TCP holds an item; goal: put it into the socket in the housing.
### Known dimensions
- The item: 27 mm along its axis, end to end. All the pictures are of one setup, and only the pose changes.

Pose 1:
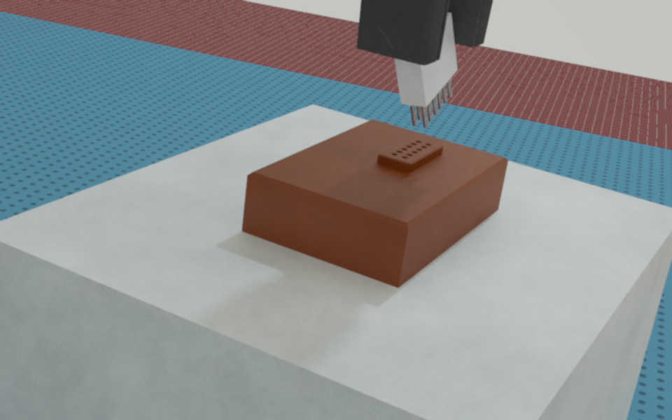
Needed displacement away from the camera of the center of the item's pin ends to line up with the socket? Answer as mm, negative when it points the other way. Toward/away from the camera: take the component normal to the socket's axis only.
+8.4
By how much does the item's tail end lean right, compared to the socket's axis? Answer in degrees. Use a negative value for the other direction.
-15
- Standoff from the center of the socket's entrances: 15.8 mm

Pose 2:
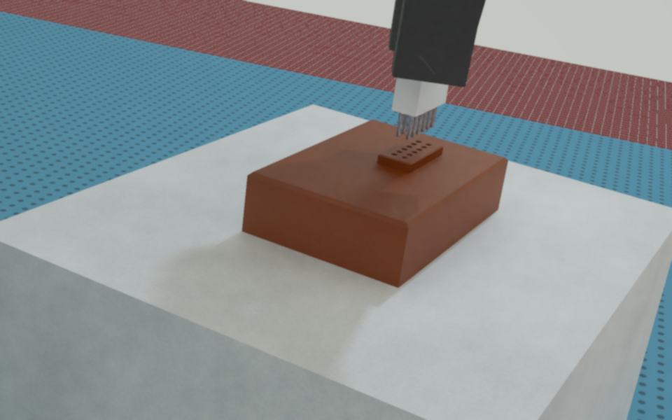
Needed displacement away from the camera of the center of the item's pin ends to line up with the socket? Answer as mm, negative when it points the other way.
0.0
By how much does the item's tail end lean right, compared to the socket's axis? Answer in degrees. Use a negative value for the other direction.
0
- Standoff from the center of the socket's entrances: 5.9 mm

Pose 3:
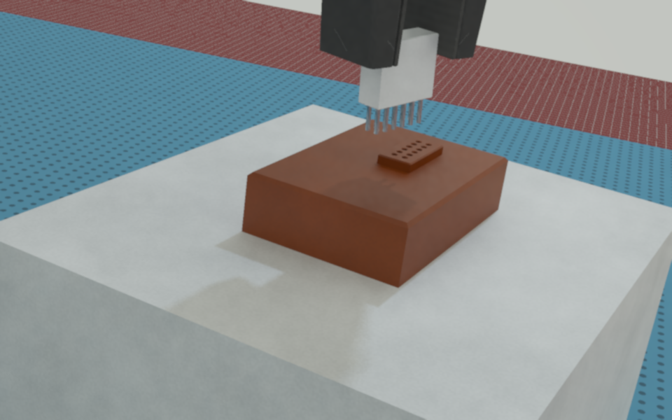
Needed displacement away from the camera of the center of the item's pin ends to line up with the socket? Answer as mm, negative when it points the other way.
+19.0
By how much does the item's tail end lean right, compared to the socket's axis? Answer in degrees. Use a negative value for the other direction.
-3
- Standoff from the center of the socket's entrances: 12.3 mm

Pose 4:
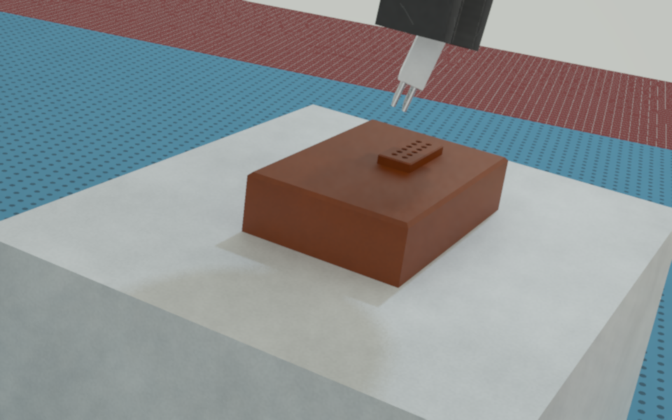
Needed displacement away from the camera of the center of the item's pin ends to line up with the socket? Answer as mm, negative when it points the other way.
+2.9
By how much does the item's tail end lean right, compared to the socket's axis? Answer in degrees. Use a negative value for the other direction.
+16
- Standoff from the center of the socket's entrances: 14.5 mm

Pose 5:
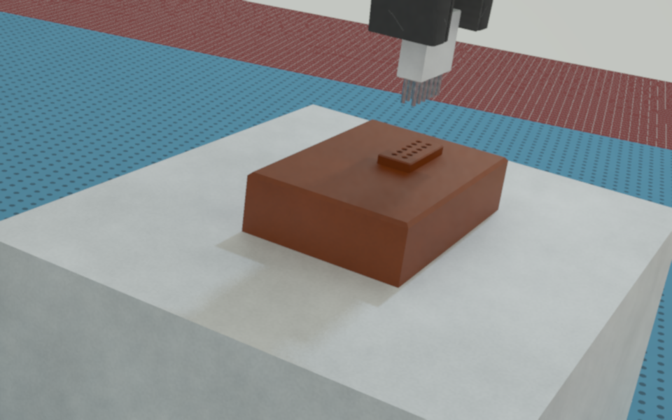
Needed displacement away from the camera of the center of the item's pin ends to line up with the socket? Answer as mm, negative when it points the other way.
0.0
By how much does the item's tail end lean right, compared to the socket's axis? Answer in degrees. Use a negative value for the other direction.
0
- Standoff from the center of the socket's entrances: 16.4 mm

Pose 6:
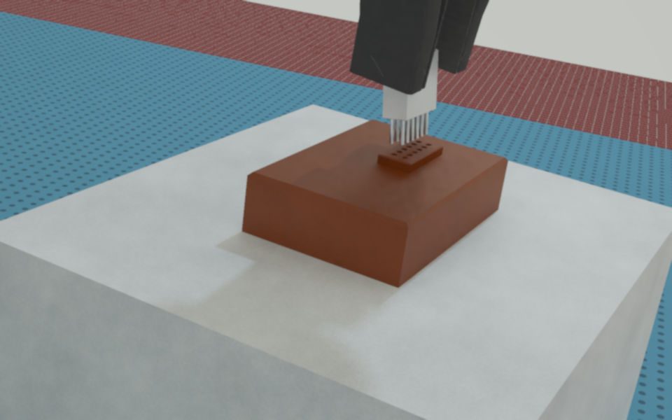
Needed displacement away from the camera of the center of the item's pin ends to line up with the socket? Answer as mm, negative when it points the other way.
-2.7
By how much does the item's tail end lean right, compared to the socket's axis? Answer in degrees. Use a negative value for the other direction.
-7
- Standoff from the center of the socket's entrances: 2.4 mm
